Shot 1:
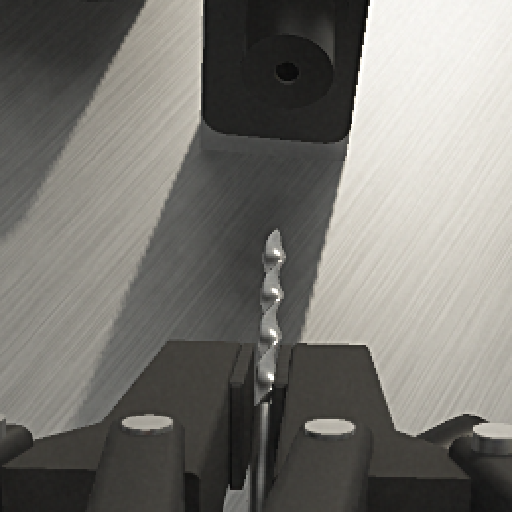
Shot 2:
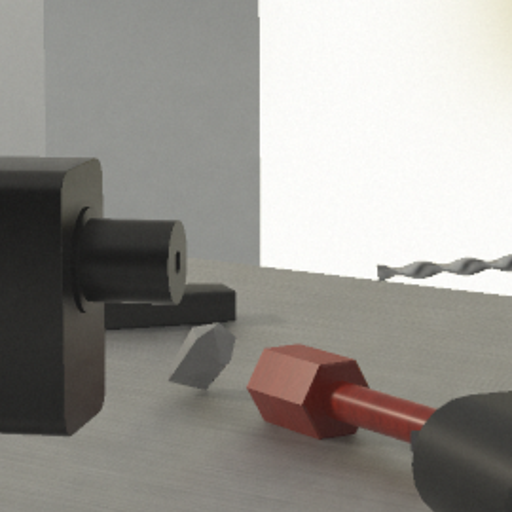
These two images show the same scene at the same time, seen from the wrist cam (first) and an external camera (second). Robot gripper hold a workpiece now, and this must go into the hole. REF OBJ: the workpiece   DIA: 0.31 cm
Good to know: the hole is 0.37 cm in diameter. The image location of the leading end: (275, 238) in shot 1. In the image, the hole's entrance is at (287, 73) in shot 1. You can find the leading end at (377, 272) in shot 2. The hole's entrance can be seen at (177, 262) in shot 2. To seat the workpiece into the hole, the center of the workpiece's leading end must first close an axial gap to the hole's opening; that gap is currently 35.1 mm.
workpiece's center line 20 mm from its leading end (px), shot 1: (269, 337)
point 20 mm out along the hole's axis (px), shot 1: (281, 160)
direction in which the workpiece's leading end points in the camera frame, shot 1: [0.01, -0.74, 0.67]
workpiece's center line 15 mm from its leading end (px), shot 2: (465, 266)
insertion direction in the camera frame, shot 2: [-0.97, -0.01, 0.24]
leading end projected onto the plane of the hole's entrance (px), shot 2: (177, 267)
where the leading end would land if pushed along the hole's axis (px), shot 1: (285, 77)

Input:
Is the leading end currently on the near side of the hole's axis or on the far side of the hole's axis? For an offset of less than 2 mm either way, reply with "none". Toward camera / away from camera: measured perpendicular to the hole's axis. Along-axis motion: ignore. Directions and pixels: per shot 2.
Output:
none

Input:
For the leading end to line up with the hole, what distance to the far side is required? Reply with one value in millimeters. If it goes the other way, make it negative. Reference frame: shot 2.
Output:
0.1

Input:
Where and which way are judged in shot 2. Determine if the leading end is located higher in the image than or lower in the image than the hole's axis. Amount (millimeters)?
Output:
lower, 0.9 mm

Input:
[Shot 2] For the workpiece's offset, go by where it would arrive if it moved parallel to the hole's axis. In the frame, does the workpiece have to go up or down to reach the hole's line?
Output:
It has to go up in the frame.

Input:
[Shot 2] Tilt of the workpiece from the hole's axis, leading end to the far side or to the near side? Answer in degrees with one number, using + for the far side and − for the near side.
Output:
1

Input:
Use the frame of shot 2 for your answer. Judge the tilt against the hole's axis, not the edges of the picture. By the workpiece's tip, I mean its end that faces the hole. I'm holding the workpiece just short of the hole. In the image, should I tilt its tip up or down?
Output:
Up

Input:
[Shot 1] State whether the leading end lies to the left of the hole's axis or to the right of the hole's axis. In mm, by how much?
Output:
left, 0.2 mm

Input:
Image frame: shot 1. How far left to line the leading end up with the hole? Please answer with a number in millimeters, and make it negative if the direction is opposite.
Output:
-0.2
